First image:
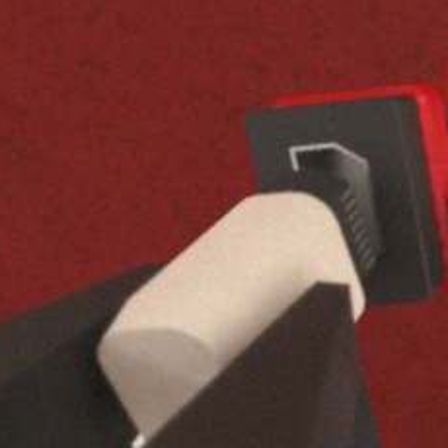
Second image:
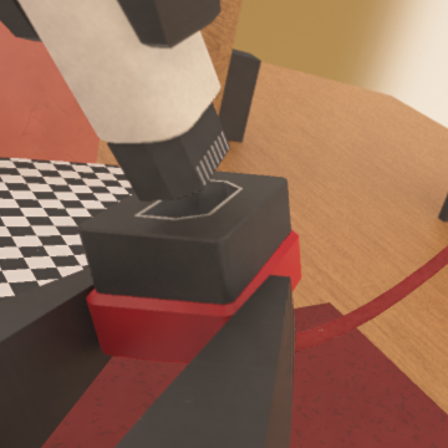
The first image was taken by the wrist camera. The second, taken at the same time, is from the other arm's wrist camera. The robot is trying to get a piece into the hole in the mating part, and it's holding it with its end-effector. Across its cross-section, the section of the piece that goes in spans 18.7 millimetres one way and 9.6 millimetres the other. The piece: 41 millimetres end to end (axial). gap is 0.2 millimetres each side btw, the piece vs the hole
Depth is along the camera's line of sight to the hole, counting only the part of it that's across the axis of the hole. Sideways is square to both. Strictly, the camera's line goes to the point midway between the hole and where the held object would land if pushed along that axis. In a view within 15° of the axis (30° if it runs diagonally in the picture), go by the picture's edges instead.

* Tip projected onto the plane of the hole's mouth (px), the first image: [346, 219]
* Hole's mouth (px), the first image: [339, 209]
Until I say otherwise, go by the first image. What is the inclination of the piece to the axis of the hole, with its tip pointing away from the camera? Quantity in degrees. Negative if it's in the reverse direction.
-12
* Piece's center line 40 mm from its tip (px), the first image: [187, 393]
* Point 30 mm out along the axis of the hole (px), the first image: [254, 247]
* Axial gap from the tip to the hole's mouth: 6.0 mm
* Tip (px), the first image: [333, 225]
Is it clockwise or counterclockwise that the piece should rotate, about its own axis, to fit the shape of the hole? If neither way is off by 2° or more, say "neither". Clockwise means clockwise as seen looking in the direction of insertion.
neither
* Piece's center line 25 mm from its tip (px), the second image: [120, 17]
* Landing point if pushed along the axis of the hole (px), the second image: [196, 201]
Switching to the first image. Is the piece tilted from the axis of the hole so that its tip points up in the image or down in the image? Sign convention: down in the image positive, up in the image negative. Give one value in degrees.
-13
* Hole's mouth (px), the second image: [197, 198]
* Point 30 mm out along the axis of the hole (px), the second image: [167, 15]
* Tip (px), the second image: [191, 169]
